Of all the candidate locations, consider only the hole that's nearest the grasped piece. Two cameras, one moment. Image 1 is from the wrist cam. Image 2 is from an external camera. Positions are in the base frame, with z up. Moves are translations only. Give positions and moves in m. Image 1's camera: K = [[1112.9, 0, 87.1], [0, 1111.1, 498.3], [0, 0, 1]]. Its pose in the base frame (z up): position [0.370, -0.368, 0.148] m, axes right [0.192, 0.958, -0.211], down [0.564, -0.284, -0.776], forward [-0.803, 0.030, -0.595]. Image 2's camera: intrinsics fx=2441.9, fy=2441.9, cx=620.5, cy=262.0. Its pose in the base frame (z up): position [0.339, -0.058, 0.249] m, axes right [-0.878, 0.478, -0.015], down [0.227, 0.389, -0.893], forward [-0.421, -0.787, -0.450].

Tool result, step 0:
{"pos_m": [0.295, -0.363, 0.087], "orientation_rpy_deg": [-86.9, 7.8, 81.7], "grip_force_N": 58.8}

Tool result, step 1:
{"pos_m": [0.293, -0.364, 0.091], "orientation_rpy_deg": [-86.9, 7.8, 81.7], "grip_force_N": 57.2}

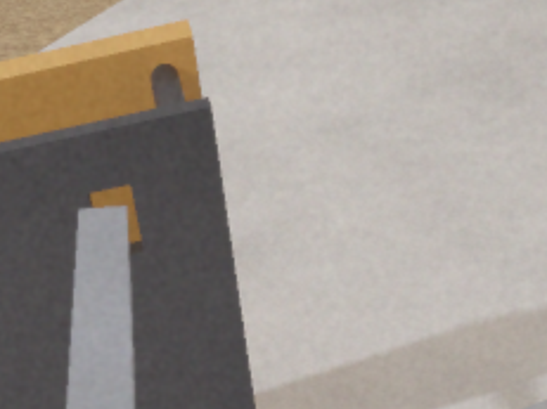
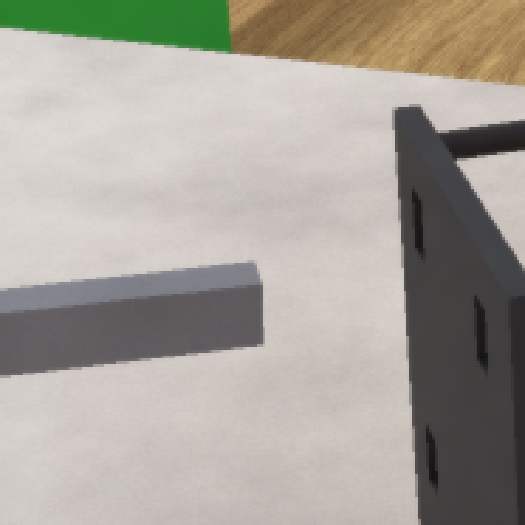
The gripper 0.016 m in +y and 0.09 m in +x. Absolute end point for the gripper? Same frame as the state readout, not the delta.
[0.383, -0.348, 0.091]
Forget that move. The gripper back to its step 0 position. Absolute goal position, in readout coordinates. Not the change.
[0.295, -0.363, 0.087]
